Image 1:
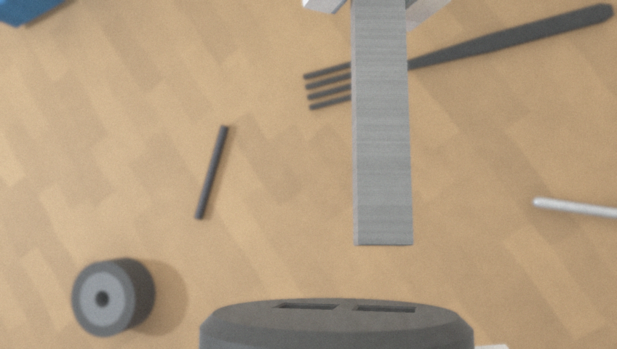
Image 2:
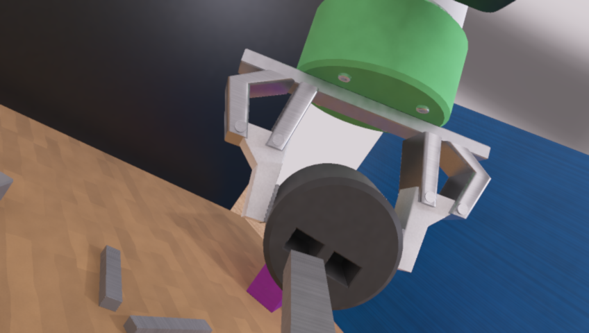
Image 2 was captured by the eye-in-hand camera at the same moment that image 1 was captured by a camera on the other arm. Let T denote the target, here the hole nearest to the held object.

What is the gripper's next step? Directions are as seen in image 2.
Roll the held object 14° clockwise, as seen from its rear end. Move the held object 0.0008 m to the right and 0.0016 m toward the viewer. Then push it straight in.
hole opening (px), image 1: [384, 308]
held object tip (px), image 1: [382, 245]
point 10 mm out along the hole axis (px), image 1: [383, 258]
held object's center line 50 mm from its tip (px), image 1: [377, 26]
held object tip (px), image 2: [303, 265]
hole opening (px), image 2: [303, 246]
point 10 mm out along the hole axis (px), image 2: [304, 257]
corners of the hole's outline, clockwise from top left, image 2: [296, 228], [324, 245], [310, 264], [283, 247]
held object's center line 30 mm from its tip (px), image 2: [306, 312]
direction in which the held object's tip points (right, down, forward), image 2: [-0.01, -0.21, 0.98]
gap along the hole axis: 0.0126 m
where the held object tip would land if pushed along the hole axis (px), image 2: [302, 251]
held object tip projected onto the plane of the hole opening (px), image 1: [383, 307]
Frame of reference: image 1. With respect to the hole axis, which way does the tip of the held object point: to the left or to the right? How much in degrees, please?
0°
